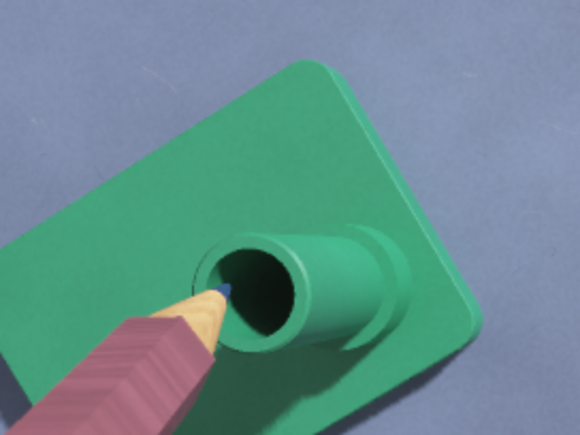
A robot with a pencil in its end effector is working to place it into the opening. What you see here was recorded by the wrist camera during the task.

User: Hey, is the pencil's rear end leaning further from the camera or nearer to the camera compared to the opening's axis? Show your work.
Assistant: Leading end at x=226, y=287
30 mm back along its center line: x=145, y=378
If it were straight, that would be at x=103, y=295
The difference has a component of 26.9 px nearer to the camera
At about 10.27 px/mm, that's 26.9 / 10.27 = 2.6 mm
Its rear end leans asin(2.6 / 30) = 5° that way, so its leading end points further from the camera
Answer: nearer
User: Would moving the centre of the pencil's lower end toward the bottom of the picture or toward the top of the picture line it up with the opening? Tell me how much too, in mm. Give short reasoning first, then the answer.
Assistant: Leading end at x=226, y=287, opening at x=250, y=294
Gap along the axis ≈ 6.6 mm
Pushed straight in, it lands at x=247, y=286
Its miss has a component of 8.1 px toward the top of the picture
Scale that way ≈ 8.26 px/mm
Offset = 8.1 / 8.26 = 1.0 mm
Answer: down, 1.0 mm
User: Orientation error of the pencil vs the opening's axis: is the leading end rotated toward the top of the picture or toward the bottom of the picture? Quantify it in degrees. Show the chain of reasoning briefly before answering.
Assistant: Leading end at x=226, y=287
30 mm back along its center line: x=145, y=378
If it were straight, that would be at x=103, y=295
The difference has a component of 86.3 px toward the bottom of the picture
At about 10.68 px/mm, that's 86.3 / 10.68 = 8.1 mm
Its rear end leans asin(8.1 / 30) = 16° that way, so its leading end points toward the top of the picture
Answer: up, 16 degrees
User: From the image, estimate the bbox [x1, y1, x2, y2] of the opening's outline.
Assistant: [205, 248, 294, 339]
